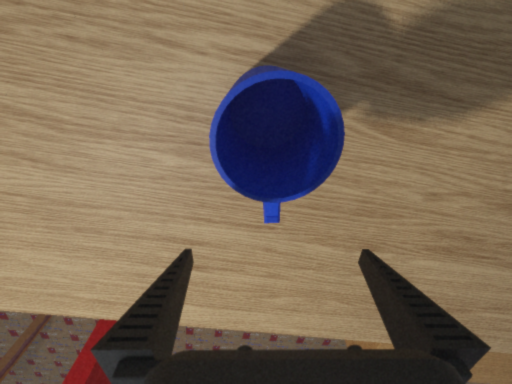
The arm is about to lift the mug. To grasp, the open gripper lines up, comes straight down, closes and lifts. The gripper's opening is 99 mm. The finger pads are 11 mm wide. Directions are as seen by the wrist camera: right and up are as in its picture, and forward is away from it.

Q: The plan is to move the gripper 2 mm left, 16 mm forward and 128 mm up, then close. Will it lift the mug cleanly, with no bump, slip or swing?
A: No.

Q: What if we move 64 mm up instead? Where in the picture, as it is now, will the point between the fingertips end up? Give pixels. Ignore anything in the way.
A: [276, 146]

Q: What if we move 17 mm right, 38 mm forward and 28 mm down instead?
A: [295, 279]

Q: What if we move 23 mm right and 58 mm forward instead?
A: [298, 236]

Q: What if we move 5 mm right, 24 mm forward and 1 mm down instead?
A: [280, 247]

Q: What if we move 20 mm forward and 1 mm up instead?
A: [274, 245]

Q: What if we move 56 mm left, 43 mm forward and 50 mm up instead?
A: [199, 175]

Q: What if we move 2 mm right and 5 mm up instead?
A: [279, 247]

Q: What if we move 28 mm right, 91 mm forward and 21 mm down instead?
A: [297, 251]
